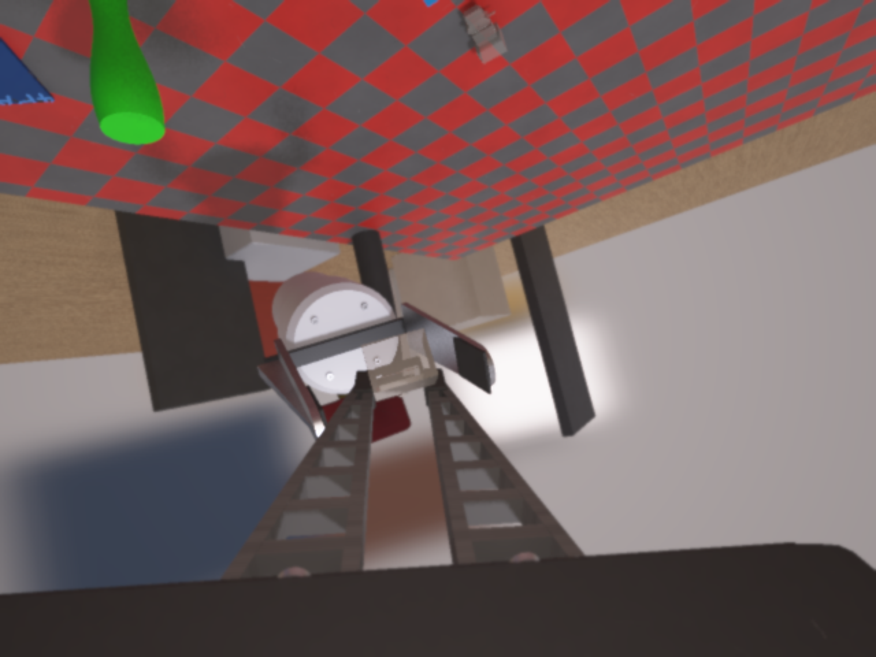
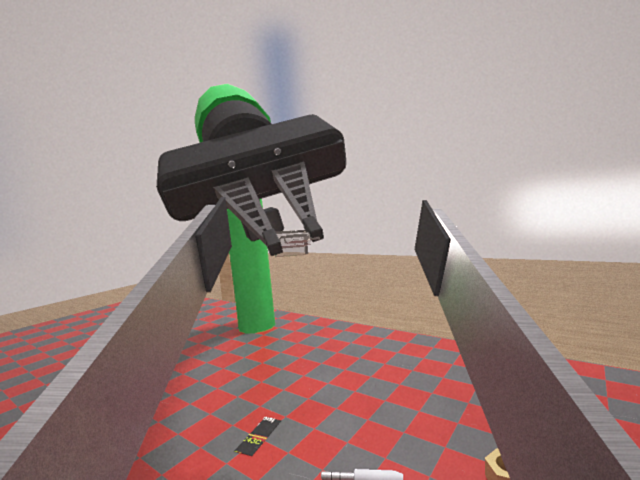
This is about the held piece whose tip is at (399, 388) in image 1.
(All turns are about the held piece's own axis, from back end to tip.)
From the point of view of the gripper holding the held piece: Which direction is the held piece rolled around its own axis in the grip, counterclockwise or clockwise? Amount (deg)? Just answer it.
Counterclockwise, 14°
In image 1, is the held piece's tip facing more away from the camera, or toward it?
Away
